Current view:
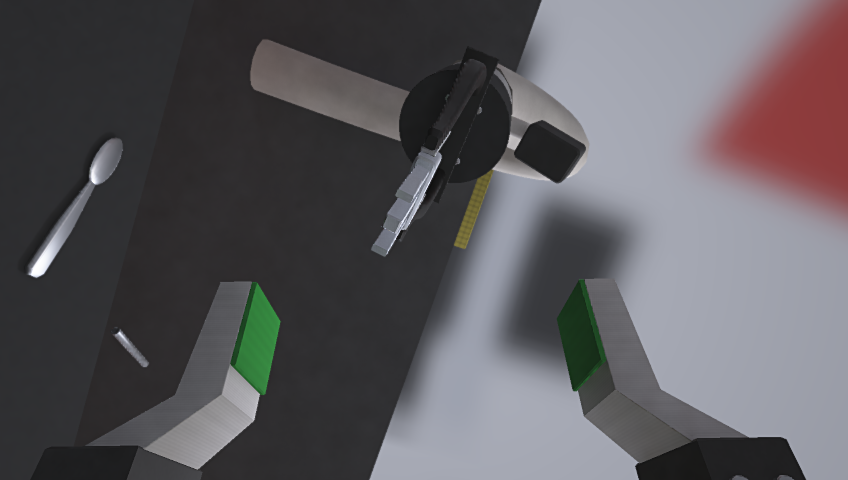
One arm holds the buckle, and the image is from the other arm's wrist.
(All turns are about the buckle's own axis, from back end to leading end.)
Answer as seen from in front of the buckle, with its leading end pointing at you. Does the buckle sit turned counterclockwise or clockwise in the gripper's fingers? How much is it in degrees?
Clockwise, 3.9 deg
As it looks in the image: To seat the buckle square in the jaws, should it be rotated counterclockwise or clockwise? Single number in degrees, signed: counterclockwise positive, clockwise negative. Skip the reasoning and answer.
3.9
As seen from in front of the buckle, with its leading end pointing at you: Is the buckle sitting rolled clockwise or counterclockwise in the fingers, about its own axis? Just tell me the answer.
Clockwise
